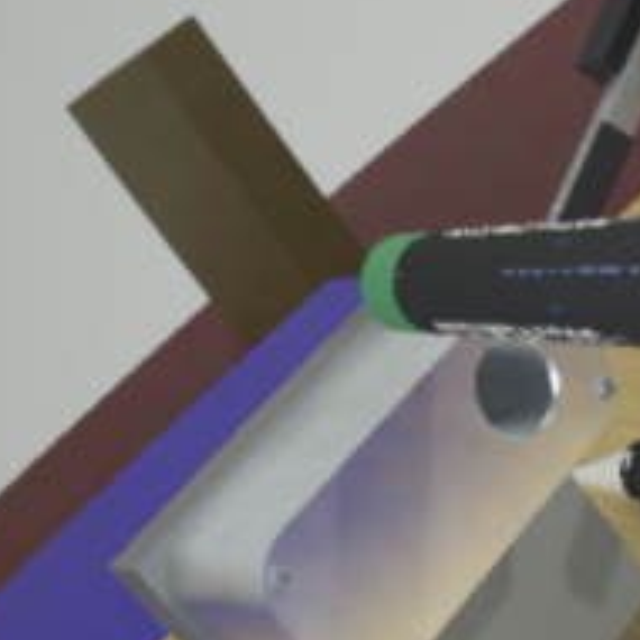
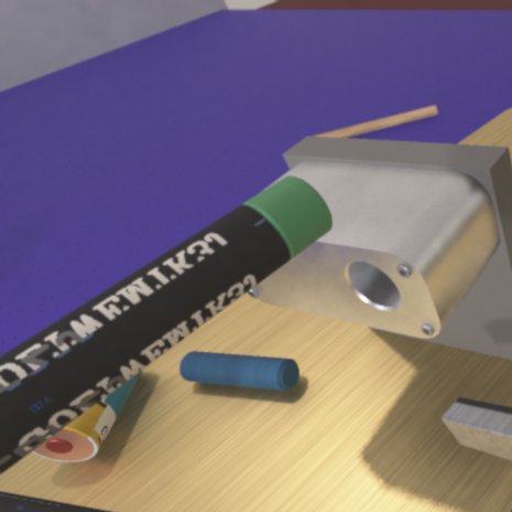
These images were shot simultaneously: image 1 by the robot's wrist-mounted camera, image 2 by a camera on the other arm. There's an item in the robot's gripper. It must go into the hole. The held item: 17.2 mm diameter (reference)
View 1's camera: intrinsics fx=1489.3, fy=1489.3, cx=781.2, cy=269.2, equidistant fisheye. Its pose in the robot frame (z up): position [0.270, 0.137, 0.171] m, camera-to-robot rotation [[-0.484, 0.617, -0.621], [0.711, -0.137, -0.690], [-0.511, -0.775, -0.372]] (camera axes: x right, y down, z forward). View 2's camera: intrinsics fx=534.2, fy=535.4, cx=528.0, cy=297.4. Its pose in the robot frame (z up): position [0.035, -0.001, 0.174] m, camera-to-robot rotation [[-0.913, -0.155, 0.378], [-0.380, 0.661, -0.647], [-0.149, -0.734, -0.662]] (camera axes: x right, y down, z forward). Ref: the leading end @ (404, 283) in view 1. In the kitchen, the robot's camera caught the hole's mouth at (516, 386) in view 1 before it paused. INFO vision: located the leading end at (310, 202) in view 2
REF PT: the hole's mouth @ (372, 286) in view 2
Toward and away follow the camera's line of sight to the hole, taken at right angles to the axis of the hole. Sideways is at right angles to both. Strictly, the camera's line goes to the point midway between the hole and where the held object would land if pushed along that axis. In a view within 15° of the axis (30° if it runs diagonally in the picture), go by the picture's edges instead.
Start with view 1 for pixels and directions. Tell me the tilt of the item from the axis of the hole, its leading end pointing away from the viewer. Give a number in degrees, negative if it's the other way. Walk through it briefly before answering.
If it were straight, the item would be seen about 32° from end-on
It's seen about 23° from end-on
Its tail end leans 32 - 23 = 9° toward the viewer, so its leading end points away from the viewer
Answer: 9

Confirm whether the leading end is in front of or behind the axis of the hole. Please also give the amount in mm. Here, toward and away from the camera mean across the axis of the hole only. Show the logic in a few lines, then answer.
View 1: leading end at (404, 283), hole at (516, 386)
View 2: leading end at (310, 202), hole at (372, 286)
Let g be the gap along the axis, d the offset away from view 1's camera, and s the offset downward in view 1
s ≈ -22.0 mm
In view 1 it looks -17.4 mm out along the axis: 0.58 g + 0.81 d + 0.06 s = -17.4
In view 2 it looks -6.8 mm out along the axis: 0.85 g - 0.14 d + 0.51 s = -6.8
Solving: g = 1.7 mm, d = -21.1 mm
Answer: In front, 21.1 mm

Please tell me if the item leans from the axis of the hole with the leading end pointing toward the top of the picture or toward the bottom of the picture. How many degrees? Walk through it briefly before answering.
Leading end at (404, 283)
50 mm back along its center line: (537, 282)
If it were straight, that would be at (576, 239)
The difference has a component of 36.2 px toward the bottom of the picture
At about 6.75 px/mm, that's 36.2 / 6.75 = 5.4 mm
Its tail end leans asin(5.4 / 50) = 6° that way, so its leading end points toward the top of the picture
Answer: Up, 6 degrees
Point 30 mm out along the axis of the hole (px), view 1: (618, 372)
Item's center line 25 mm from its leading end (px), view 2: (230, 258)
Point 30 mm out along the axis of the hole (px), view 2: (307, 360)
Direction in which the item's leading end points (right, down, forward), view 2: [0.55, -0.63, 0.56]
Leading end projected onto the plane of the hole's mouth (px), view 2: (314, 199)
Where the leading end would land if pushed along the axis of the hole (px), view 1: (399, 284)
